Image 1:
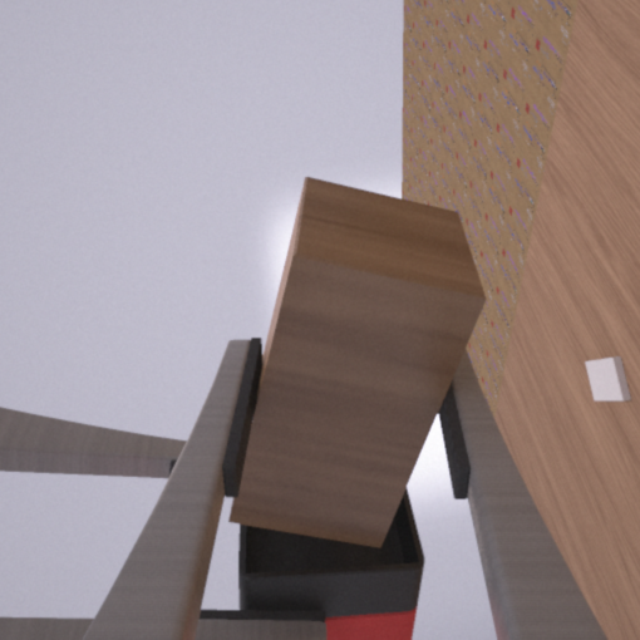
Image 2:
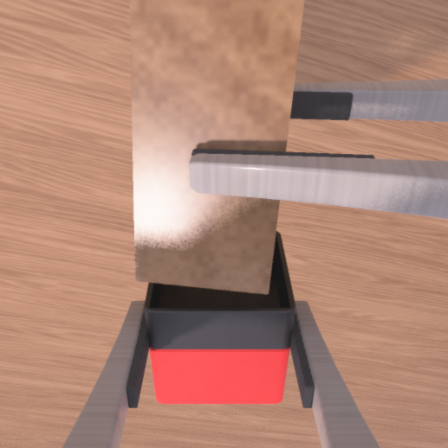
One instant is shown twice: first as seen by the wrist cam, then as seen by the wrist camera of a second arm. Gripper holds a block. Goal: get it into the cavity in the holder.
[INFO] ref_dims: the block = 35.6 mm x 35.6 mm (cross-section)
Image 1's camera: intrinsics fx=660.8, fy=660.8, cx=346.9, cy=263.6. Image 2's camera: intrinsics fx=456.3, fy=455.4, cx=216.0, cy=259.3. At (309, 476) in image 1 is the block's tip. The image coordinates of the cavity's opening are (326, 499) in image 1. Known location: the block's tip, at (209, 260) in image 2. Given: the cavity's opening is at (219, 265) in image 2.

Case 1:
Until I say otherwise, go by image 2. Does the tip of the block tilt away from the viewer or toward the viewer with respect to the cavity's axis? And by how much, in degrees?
11 degrees toward
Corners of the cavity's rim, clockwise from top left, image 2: (162, 231), (275, 231), (290, 307), (149, 307)
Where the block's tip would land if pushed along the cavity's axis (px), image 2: (209, 273)
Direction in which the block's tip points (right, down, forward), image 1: [-0.24, 0.84, 0.48]
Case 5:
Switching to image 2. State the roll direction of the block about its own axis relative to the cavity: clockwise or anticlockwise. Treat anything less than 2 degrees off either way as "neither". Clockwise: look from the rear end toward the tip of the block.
Clockwise
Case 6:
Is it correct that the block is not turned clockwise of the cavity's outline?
No
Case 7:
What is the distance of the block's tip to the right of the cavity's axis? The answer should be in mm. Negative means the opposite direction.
-3.2
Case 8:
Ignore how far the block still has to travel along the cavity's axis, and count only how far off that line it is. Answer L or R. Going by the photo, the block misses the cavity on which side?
L
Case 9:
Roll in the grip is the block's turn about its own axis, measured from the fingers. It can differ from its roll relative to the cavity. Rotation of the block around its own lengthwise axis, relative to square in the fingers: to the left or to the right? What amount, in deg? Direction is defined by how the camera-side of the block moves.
0 degrees
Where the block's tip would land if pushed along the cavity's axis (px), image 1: (308, 490)
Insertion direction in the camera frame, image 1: [-0.06, 0.88, 0.47]
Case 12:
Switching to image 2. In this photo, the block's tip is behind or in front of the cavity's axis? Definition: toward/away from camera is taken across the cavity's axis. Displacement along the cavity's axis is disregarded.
In front
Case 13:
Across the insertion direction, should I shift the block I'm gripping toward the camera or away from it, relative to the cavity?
I should shift it away from the camera.
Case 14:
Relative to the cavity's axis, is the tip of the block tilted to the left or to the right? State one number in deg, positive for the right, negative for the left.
-3
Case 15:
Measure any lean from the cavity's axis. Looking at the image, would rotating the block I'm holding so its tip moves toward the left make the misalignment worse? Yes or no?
Yes
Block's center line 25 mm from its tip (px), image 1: (332, 402)
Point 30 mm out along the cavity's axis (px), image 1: (331, 406)
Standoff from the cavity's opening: 5.1 mm
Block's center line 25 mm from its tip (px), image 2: (213, 179)
